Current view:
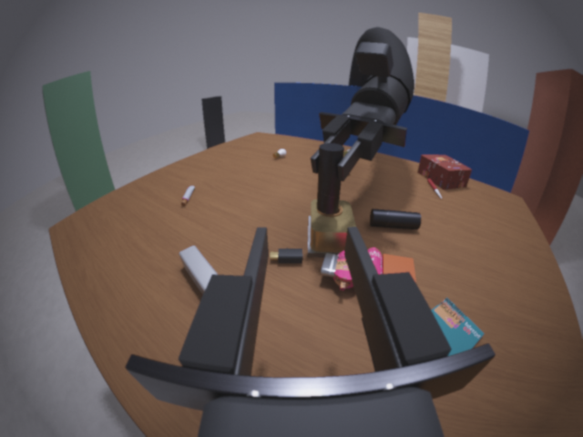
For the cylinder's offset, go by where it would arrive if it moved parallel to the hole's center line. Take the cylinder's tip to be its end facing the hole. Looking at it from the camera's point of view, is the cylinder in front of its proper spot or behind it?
front
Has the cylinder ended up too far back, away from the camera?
No
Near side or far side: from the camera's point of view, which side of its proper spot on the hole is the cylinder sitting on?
Near side
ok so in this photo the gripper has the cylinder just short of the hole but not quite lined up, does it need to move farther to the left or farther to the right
farther to the right
